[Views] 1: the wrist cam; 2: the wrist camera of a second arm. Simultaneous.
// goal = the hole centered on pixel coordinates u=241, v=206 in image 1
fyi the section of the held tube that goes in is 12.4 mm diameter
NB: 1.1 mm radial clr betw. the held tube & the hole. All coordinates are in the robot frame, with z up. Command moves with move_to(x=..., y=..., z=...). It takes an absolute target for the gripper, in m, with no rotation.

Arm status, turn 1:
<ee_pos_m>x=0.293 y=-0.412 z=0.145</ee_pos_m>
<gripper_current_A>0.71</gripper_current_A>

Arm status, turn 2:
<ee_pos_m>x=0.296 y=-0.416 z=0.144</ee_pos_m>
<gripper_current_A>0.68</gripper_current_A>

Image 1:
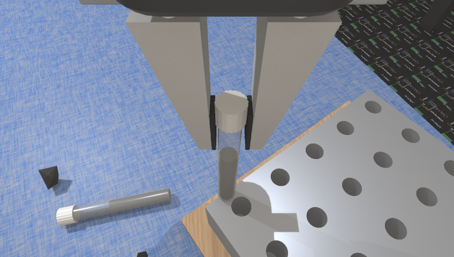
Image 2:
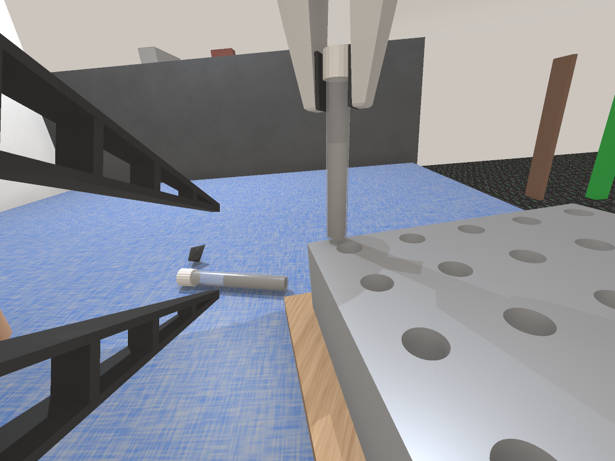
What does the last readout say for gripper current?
0.68 A
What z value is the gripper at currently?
0.144 m
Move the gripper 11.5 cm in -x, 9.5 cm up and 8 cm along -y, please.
move_to(x=0.181, y=-0.496, z=0.239)
